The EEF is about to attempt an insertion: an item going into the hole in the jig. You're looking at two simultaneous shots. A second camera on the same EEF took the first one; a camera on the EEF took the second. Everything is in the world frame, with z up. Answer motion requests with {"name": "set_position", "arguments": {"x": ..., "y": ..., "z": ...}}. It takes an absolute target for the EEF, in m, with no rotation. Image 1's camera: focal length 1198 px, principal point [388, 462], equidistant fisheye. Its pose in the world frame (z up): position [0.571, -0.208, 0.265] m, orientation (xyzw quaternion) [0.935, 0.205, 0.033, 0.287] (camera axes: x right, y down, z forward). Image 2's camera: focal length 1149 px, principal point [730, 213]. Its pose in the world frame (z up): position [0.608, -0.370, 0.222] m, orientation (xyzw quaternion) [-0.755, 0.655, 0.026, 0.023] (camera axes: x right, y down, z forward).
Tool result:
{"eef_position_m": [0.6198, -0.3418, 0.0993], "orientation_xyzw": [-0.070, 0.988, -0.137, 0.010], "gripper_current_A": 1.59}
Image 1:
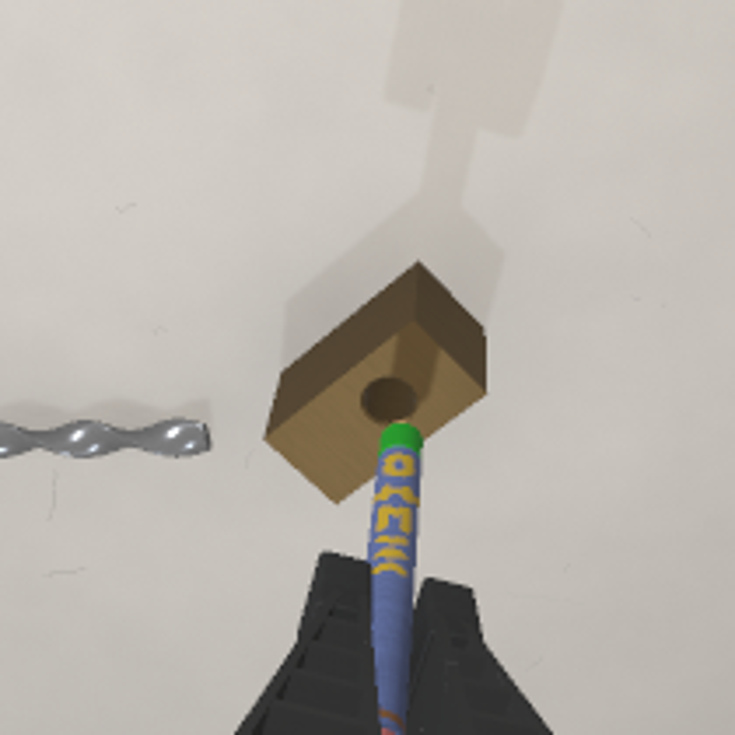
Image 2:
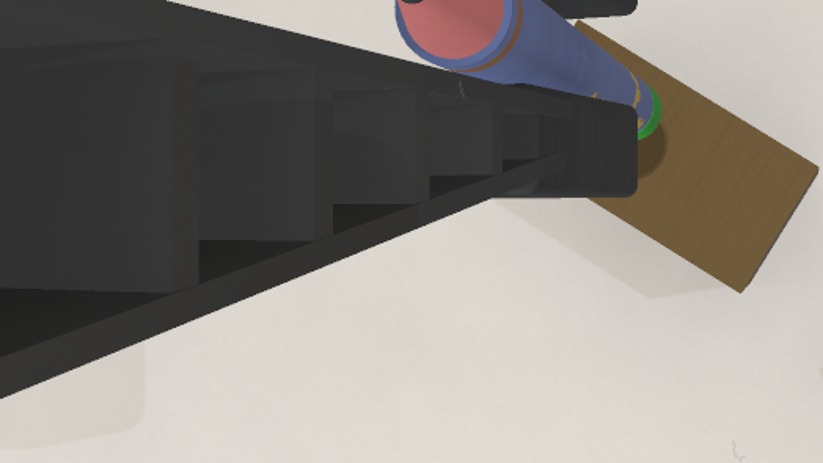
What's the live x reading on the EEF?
0.6198 m

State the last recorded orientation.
[-0.070, 0.988, -0.137, 0.010]
